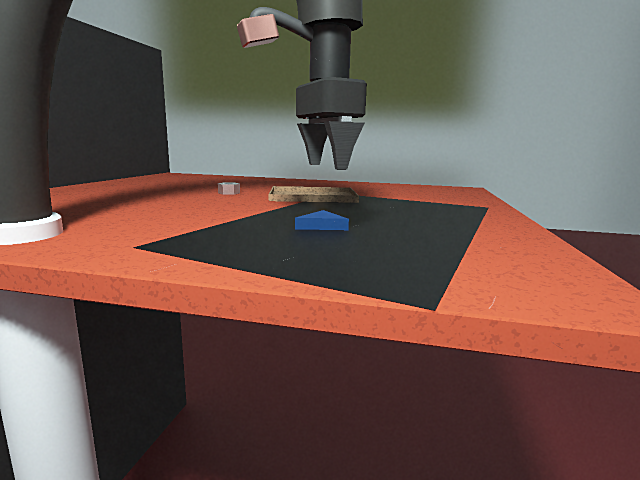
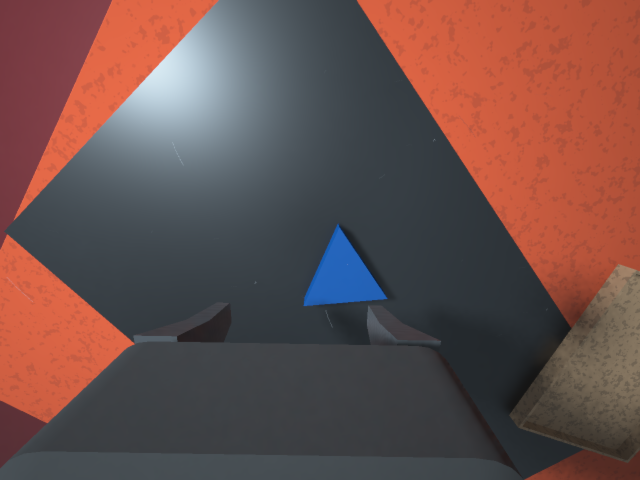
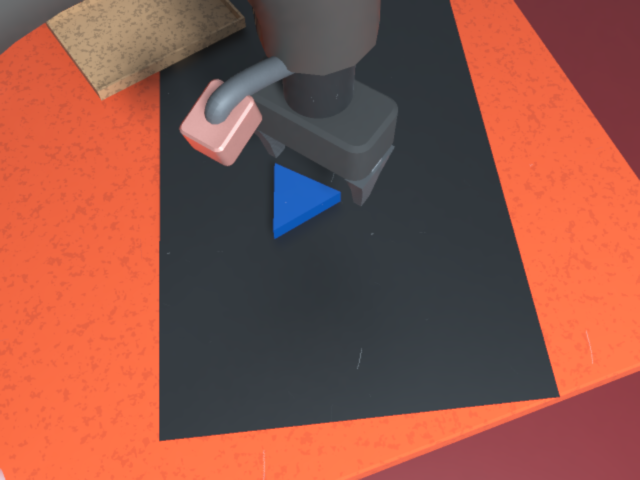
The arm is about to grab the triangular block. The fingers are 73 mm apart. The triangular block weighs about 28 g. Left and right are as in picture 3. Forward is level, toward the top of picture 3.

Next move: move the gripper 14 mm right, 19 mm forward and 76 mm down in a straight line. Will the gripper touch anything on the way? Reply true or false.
true
